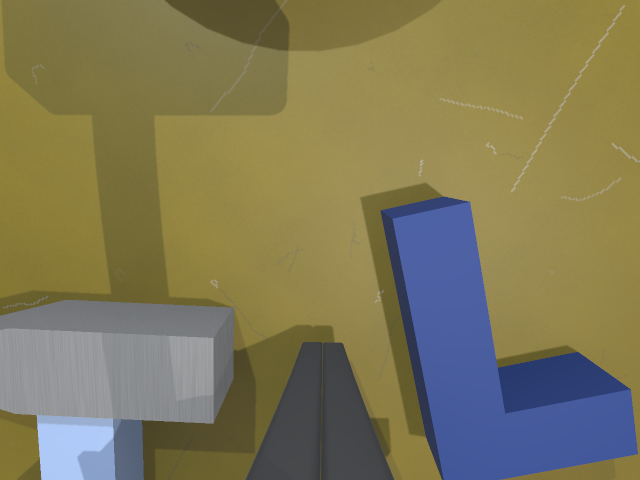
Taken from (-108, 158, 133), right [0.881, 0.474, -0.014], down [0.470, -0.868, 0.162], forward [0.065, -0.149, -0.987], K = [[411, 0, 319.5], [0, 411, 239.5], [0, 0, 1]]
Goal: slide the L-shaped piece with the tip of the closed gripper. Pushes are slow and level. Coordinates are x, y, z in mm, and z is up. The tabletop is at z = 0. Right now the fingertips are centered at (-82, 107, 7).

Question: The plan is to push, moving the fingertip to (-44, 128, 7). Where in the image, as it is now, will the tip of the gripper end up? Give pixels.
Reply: (457, 352)

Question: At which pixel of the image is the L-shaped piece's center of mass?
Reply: (476, 359)

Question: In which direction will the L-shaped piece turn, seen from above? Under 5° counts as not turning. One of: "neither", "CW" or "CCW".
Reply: neither

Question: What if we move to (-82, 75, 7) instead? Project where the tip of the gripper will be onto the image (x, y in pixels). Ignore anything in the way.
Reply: (276, 433)

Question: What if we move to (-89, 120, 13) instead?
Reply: (322, 316)

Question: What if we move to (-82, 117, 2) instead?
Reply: (336, 321)
